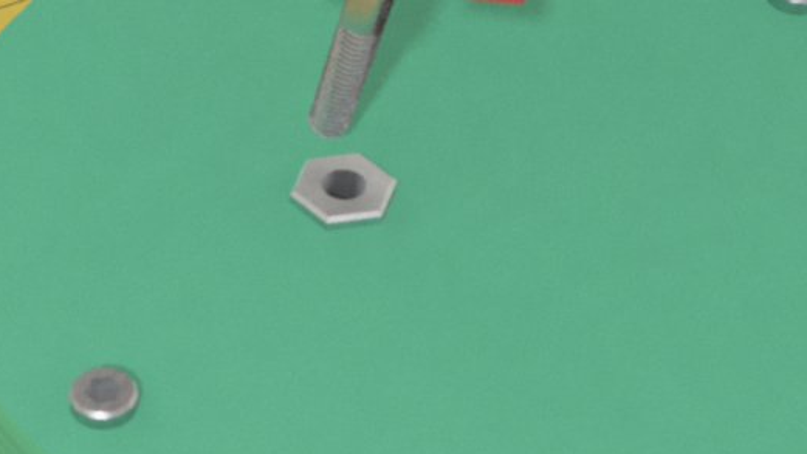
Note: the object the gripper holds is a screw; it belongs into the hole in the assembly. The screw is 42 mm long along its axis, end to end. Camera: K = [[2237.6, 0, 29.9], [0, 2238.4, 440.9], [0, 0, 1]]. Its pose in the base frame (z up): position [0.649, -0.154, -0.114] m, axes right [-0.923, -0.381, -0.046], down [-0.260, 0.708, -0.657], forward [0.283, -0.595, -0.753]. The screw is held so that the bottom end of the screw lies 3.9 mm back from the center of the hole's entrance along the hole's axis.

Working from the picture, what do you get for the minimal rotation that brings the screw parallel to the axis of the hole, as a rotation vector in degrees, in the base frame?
[22, 13, 0]

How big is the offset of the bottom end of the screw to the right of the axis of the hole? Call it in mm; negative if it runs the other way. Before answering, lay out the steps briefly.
Bottom at [328, 120], hole at [343, 184]
Gap along the axis ≈ 3.9 mm
Pushed straight in, it lands at [326, 151]
Its miss has a component of 19.8 px left
Scale that way ≈ 10.51 px/mm
Offset = 19.8 / 10.51 = 1.9 mm
Answer: -1.9

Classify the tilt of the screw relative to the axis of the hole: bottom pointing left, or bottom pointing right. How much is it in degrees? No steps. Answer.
7° left

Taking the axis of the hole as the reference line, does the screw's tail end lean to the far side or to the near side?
Near side

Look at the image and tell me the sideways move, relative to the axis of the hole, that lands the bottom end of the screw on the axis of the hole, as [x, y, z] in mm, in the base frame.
[-3.0, 3.9, 0.0]

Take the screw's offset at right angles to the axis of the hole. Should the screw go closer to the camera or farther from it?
Closer

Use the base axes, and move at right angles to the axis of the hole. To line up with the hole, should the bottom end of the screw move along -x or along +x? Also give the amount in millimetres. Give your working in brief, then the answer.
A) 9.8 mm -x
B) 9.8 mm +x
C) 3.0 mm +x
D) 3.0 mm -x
Move right ≈ 1.9 mm, along [-0.97, -0.25, 0.00]
Move to the far side ≈ -4.5 mm, along [0.25, -0.97, 0.00]
x: 1.9 × -0.97 + -4.5 × 0.25 = -3.0 mm
Answer: D

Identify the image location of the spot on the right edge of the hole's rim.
[366, 185]

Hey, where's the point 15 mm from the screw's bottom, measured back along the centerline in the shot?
[352, 50]

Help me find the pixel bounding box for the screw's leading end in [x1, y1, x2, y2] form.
[308, 102, 348, 139]

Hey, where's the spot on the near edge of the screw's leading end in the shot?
[326, 139]

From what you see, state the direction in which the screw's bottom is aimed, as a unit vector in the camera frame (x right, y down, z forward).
[-0.01, 0.28, 0.96]

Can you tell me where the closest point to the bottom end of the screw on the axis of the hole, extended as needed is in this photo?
[346, 153]

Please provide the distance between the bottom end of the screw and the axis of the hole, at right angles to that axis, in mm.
4.9
